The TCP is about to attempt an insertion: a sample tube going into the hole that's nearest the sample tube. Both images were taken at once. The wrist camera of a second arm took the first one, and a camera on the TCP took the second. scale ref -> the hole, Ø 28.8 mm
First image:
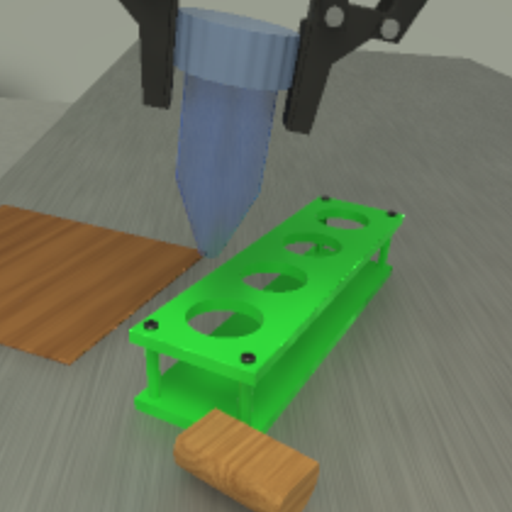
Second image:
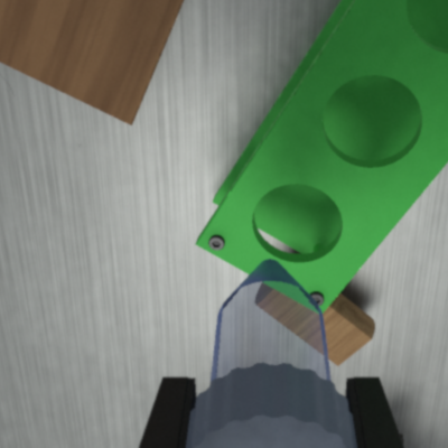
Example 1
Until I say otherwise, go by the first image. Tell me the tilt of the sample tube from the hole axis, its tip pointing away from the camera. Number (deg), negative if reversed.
1
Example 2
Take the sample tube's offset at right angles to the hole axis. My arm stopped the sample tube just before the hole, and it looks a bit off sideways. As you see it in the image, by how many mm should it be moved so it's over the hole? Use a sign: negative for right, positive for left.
-6.0 mm
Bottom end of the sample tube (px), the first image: (209, 253)
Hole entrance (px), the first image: (224, 317)
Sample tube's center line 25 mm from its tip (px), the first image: (218, 180)
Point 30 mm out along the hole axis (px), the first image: (227, 239)
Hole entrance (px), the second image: (297, 224)
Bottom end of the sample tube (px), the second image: (269, 268)
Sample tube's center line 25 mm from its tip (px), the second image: (270, 327)
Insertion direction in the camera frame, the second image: [0.11, -0.42, 0.90]
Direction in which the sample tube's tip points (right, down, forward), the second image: [0.00, -0.44, 0.90]
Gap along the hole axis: 24.8 mm
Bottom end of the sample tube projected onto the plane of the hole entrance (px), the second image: (278, 224)
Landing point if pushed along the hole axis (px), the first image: (208, 317)
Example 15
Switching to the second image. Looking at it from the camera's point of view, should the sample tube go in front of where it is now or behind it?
front
